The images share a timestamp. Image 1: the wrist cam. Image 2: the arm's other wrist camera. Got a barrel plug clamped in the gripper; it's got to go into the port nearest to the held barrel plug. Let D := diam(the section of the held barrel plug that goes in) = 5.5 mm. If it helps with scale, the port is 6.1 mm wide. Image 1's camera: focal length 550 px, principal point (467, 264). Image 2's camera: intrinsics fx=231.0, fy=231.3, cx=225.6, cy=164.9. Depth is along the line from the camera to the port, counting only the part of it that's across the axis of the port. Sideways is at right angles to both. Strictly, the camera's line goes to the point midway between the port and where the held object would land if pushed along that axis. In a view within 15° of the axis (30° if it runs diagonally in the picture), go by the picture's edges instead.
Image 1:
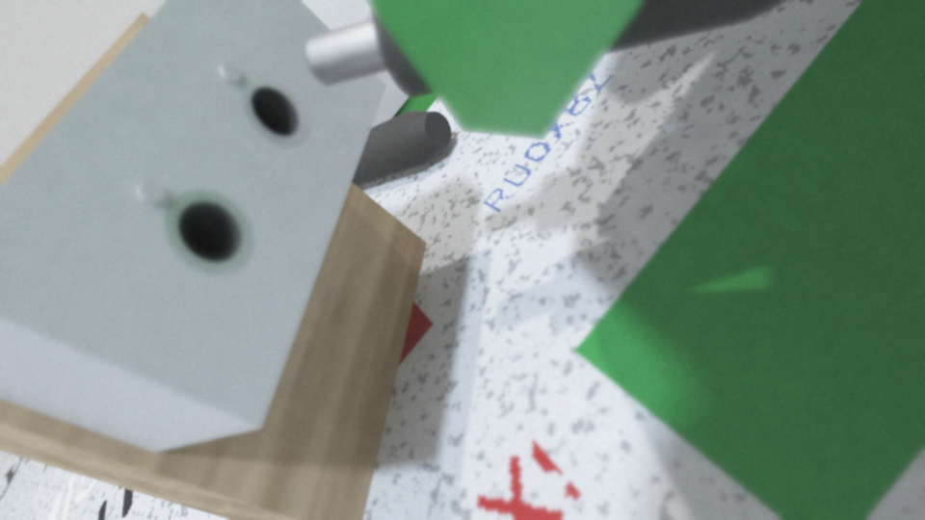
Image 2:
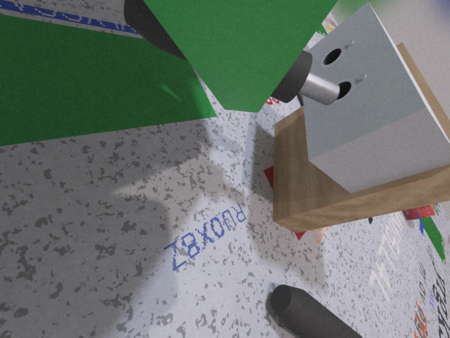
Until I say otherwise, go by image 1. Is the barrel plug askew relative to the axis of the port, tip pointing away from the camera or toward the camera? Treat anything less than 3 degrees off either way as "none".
Toward

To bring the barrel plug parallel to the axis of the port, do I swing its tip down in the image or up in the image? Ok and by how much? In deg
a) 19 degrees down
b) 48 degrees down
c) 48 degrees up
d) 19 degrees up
a

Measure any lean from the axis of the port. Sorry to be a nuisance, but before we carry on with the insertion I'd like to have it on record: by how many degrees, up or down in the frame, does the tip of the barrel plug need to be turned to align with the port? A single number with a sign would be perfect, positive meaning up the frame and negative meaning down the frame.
-19°

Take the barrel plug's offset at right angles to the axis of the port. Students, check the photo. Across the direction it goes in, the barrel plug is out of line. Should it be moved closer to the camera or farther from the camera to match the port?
Closer

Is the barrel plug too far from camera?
Yes

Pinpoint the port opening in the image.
(275, 111)

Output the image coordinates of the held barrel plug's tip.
(316, 62)

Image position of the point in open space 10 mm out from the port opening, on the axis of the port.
(331, 66)

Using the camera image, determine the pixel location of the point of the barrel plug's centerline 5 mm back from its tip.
(354, 52)

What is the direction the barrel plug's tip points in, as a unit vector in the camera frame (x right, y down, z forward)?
[-0.93, 0.09, 0.37]

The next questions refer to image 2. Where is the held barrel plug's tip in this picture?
(334, 96)

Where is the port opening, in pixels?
(340, 90)

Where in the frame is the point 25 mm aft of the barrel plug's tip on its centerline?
(243, 54)

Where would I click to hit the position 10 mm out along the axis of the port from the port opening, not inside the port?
(319, 67)

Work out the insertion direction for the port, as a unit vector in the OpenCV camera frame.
[0.76, 0.46, 0.46]

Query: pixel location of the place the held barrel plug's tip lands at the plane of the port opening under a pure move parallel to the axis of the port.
(342, 105)

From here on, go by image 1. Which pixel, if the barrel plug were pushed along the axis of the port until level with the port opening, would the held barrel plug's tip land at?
(294, 80)
